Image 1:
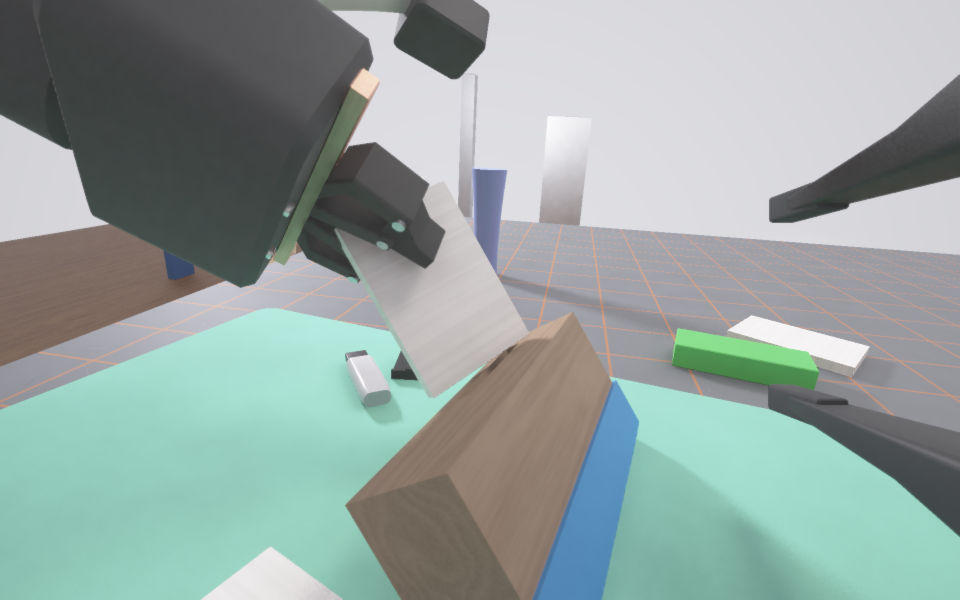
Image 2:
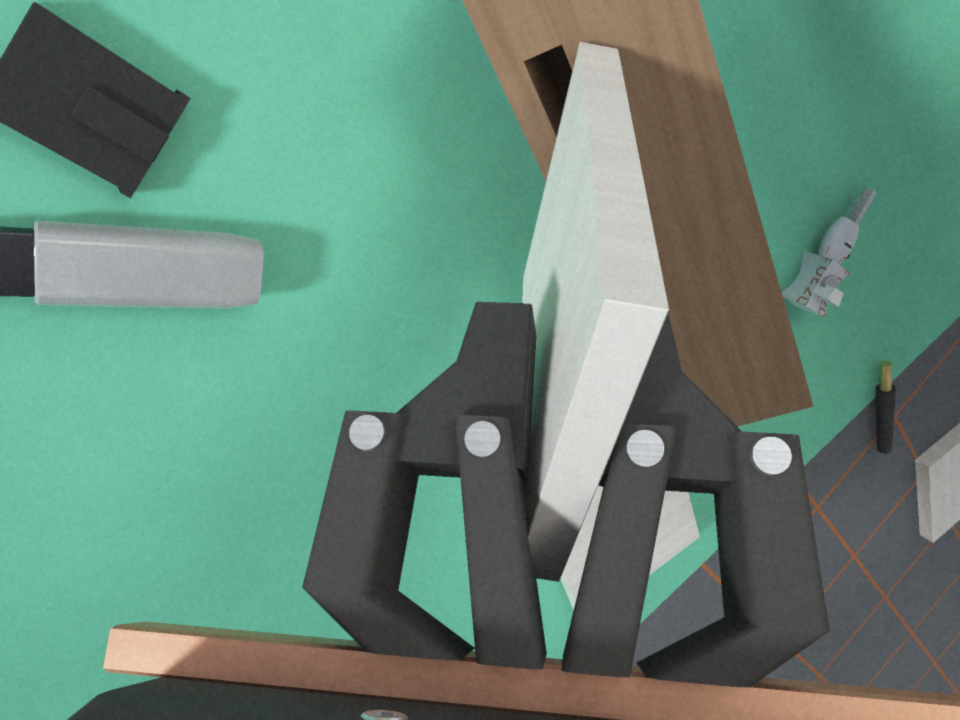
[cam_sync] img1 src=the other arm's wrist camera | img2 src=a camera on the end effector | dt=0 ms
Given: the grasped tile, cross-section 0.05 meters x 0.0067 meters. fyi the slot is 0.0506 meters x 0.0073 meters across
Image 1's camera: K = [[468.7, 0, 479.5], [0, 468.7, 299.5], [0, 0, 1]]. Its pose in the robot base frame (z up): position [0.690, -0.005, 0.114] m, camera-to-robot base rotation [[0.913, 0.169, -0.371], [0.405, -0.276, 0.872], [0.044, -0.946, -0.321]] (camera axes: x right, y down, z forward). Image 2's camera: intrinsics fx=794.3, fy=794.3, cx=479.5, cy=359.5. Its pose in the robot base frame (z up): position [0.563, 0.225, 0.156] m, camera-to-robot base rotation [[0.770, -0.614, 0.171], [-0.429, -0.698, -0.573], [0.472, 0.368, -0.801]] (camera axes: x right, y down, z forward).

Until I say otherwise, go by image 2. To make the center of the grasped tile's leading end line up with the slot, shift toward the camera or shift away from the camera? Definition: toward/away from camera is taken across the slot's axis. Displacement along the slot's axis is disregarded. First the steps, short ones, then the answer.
Image 2: leading end at (565, 174), slot at (592, 172)
Image 1: leading end at (481, 364), slot at (490, 369)
Let g be the gap along the axis, d the offset away from image 2's camera, and s the offset to the right in image 2
s ≈ -5.1 mm
In image 2 it looks -0.2 mm out along the axis: 0.47 g + 0.88 d + 0.03 s = -0.2
In image 1 it looks 3.4 mm out along the axis: 0.98 g - 0.12 d - 0.14 s = 3.4
Solving: g = 2.6 mm, d = -1.4 mm
Answer: away

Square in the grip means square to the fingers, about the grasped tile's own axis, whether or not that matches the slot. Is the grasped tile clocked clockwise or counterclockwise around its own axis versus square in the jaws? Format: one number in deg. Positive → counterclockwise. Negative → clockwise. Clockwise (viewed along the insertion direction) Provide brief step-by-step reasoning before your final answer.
Across its leading end, its midline runs from (548, 171) to (582, 177)
Square in the fingers, that would run from (548, 174) to (583, 174)
So it's rolled about 12° clockwise
Answer: -12

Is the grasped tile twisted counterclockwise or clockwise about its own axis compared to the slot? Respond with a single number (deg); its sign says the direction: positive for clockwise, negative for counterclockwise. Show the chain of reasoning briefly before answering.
Across its leading end, its midline runs from (548, 171) to (582, 177)
Matched to the slot, that would run from (549, 180) to (581, 168)
So it's rolled about 35° clockwise
Answer: 35
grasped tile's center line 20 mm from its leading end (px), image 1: (457, 322)
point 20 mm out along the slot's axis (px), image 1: (465, 325)
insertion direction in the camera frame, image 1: [0.49, 0.87, 0.05]
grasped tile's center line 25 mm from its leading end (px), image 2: (568, 245)
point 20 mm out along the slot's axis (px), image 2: (597, 226)
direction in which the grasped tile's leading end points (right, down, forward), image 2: [0.06, -0.66, 0.75]
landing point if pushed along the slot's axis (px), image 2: (565, 168)
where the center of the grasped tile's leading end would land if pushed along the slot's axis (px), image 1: (484, 369)
